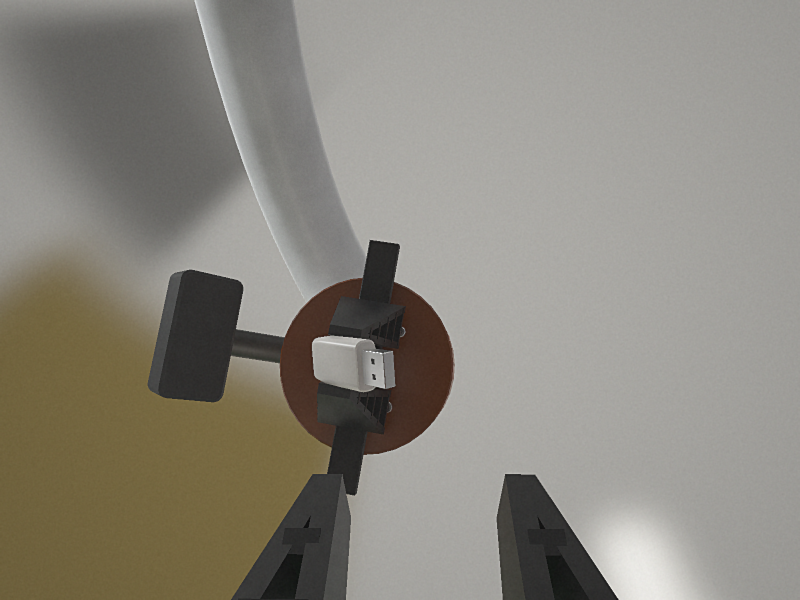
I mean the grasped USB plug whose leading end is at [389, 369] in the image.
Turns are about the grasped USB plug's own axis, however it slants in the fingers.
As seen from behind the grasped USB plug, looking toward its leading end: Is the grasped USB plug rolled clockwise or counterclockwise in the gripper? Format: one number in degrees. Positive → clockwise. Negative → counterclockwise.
17.6
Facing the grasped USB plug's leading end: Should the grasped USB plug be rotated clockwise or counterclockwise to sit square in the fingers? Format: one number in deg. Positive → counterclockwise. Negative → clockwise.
-17.6
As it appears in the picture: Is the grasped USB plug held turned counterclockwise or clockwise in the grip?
counterclockwise
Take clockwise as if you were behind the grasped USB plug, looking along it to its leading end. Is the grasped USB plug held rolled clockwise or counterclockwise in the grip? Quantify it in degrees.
clockwise, 17.6°
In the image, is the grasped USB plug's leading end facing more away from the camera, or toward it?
toward
